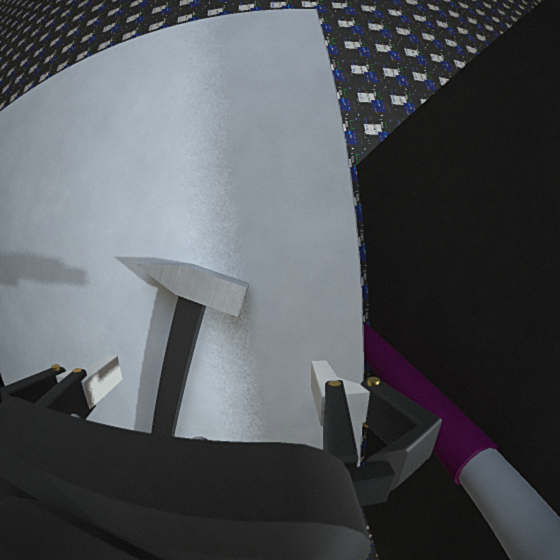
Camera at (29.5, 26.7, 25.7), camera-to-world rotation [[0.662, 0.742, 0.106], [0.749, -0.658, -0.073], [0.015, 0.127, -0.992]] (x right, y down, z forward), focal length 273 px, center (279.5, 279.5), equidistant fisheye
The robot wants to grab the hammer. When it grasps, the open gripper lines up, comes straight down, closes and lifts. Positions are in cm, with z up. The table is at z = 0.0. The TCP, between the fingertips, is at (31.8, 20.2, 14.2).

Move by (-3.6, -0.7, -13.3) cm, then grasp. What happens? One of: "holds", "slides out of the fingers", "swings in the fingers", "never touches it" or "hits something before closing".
holds

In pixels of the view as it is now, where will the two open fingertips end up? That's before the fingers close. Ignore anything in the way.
(161, 287) and (261, 285)

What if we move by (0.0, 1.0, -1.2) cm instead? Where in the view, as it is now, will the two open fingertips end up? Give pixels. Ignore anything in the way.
(140, 349) and (324, 351)

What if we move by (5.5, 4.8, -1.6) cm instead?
(259, 379) and (426, 366)
